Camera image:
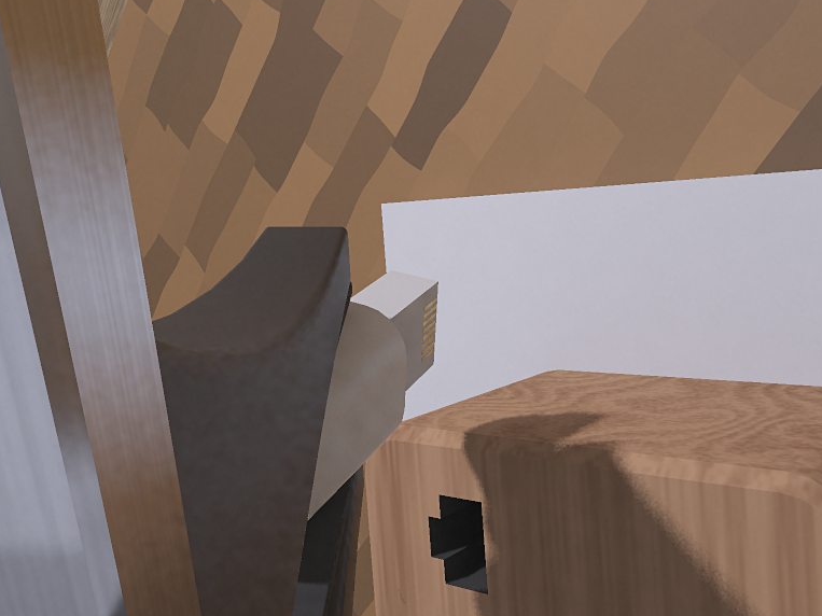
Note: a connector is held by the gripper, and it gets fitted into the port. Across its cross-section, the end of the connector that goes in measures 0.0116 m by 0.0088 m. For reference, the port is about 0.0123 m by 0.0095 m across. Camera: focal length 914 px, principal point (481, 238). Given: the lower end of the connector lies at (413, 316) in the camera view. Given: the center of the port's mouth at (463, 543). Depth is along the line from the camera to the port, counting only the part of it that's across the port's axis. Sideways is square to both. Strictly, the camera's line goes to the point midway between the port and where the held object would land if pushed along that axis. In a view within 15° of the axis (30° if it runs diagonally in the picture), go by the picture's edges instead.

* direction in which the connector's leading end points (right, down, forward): [0.39, -0.30, 0.87]
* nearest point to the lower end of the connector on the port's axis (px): (436, 558)
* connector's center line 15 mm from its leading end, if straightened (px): (326, 335)
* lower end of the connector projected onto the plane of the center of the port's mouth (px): (441, 310)

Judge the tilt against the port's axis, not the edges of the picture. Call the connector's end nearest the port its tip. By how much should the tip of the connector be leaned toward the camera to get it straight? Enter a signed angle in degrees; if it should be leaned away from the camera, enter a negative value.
7°

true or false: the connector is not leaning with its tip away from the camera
false

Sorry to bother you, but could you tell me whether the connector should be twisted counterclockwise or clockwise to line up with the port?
Counterclockwise

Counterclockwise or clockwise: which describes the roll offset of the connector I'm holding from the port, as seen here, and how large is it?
Clockwise, 16°.
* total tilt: 18 deg
